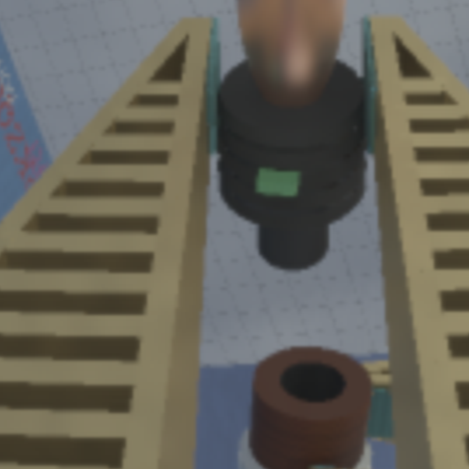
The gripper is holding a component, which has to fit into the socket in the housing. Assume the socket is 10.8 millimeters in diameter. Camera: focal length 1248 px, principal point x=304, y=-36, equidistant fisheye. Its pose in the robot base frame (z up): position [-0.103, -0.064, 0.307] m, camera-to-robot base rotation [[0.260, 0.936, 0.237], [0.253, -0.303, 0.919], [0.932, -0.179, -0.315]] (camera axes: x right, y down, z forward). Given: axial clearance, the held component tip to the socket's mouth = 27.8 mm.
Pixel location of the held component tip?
x=293, y=248

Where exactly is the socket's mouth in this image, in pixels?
x=313, y=381

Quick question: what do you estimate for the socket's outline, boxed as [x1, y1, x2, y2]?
[279, 361, 346, 402]

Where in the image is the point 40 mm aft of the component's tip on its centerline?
x=290, y=21

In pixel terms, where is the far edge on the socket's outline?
x=314, y=361

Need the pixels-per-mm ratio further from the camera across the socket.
3.7

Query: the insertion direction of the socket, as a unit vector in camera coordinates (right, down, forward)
[-0.08, 0.94, 0.33]

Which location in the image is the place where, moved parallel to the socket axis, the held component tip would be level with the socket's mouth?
x=280, y=391

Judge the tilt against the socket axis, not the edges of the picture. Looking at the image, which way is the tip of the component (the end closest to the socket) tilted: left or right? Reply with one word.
right

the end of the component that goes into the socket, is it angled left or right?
right

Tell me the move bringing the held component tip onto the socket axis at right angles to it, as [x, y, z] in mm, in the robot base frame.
[1.5, 4.3, 4.0]

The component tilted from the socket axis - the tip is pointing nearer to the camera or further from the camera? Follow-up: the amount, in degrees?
further, 10.2°

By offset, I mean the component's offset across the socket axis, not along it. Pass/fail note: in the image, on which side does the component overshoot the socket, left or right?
Left

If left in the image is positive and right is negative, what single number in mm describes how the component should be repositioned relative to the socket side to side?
-5 mm

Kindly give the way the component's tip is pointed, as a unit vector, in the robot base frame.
[0.93, 0.19, -0.31]

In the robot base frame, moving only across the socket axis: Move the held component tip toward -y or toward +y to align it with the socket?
+y

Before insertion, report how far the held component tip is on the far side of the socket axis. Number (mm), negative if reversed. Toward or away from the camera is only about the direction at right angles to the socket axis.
-3

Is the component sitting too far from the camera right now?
No
